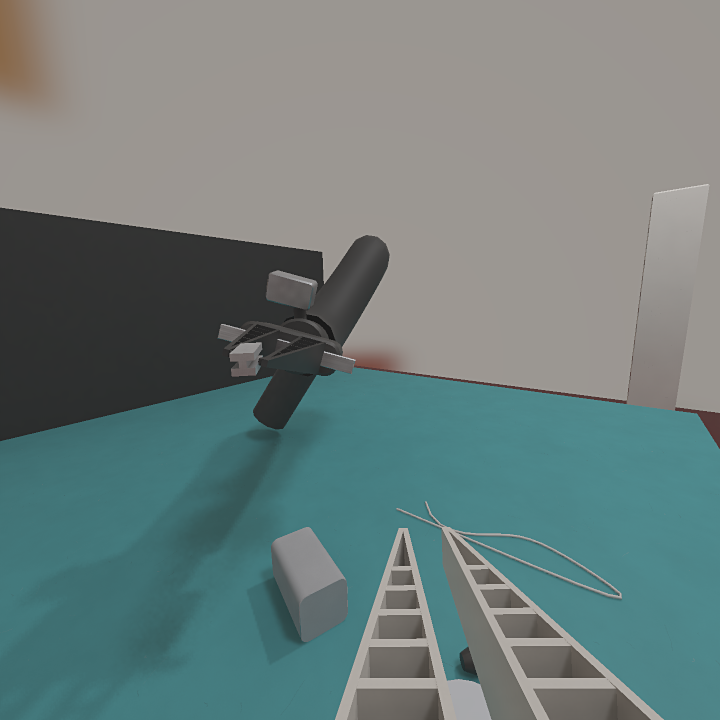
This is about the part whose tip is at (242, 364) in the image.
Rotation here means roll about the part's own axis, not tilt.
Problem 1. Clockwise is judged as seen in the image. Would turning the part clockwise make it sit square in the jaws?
yes

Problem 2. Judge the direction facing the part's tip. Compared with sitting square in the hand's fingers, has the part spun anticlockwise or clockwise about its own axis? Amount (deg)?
anticlockwise, 16°

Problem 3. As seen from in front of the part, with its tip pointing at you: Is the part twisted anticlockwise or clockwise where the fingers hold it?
anticlockwise
